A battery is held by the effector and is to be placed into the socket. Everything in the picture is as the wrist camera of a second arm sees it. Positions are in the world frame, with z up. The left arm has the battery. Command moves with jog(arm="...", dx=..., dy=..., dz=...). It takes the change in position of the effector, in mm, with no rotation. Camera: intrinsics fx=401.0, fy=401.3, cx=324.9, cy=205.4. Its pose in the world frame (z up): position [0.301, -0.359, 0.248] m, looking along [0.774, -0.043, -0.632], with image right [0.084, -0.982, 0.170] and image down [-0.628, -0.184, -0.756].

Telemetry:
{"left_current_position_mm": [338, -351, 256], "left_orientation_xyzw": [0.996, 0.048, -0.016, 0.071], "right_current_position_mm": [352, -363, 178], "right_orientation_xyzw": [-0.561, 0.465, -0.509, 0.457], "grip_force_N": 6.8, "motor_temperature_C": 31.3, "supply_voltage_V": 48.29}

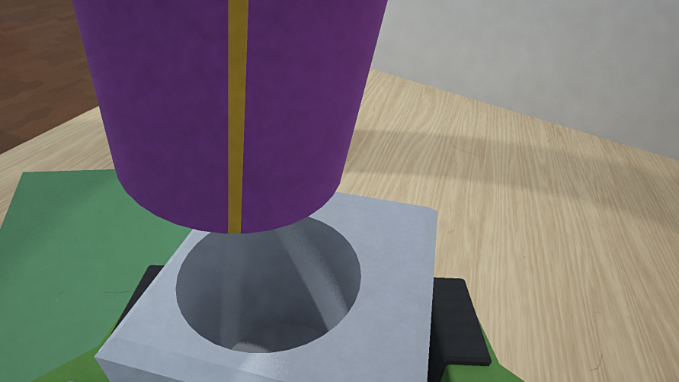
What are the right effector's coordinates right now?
[352, -363, 178]
